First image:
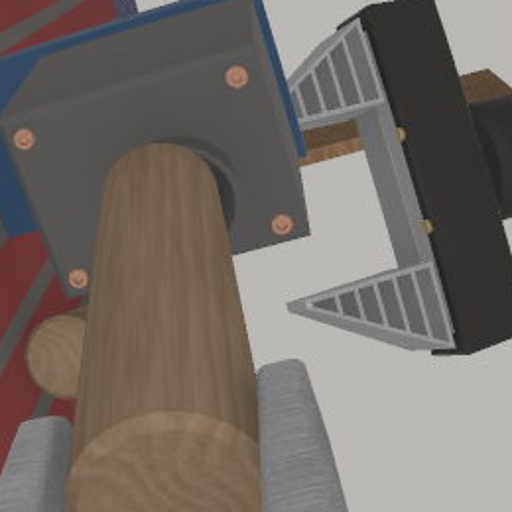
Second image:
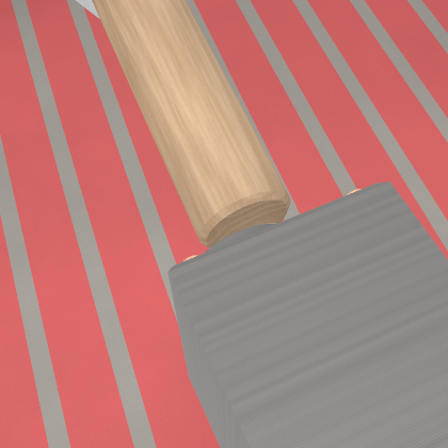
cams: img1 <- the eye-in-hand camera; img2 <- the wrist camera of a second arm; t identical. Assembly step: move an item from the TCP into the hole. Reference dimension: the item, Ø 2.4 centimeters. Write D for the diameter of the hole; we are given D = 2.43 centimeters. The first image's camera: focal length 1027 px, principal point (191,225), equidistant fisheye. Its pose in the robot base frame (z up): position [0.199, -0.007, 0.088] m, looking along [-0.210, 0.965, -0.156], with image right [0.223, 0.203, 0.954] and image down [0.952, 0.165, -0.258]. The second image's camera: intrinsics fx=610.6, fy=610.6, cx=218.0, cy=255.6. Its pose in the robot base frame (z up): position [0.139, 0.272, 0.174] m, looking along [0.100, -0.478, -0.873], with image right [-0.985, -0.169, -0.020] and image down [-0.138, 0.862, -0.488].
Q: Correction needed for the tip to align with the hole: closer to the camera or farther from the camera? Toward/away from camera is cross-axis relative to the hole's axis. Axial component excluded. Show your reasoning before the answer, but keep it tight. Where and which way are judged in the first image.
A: The first image: tip at (160,196), hole at (179,205)
The second image: tip at (247,225), hole at (239,260)
Let g be the gap along the axis, d the offset away from the first image's camera, and s the offset to the right in the first image
s ≈ -4.3 mm
In the first image it looks -1.3 mm out along the axis: 0.39 g + 0.92 d + 0.02 s = -1.3
In the second image it looks 6.3 mm out along the axis: 0.9 g - 0.09 d + 0.42 s = 6.3
Solving: g = 8.5 mm, d = -4.9 mm
=> farther
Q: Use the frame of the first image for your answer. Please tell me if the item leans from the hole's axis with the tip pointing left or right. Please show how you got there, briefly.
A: Tip at (160,196)
50 mm back along its center line: (164,295)
If it were straight, that would be at (139,311)
The difference has a component of 21.8 px right
At about 6.18 px/mm, that's 21.8 / 6.18 = 3.5 mm
Its rear end leans asin(3.5 / 50) = 4° that way, so its tip points left
=> left
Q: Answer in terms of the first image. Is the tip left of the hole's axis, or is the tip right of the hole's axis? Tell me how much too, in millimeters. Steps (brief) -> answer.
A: Tip at (160,196), hole at (179,205)
Gap along the axis ≈ 8.5 mm
Pushed straight in, it lands at (163,181)
Its miss has a component of 19.8 px left
Scale that way ≈ 4.65 px/mm
Offset = 19.8 / 4.65 = 4.3 mm
=> left, 4.3 mm
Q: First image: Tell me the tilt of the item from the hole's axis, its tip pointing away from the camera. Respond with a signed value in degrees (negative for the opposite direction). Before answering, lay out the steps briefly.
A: Tip at (160,196)
50 mm back along its center line: (164,295)
If it were straight, that would be at (139,311)
The difference has a component of 19.5 px closer to the camera
At about 5.41 px/mm, that's 19.5 / 5.41 = 3.6 mm
Its rear end leans asin(3.6 / 50) = 4° that way, so its tip points farther from the camera
=> 4
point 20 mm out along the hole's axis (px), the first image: (174,243)
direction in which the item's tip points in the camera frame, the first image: [-0.04, -0.34, 0.94]
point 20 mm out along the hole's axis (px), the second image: (204,195)
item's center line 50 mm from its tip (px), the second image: (172,72)
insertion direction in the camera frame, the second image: [0.42, 0.79, -0.45]
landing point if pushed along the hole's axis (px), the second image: (263,253)
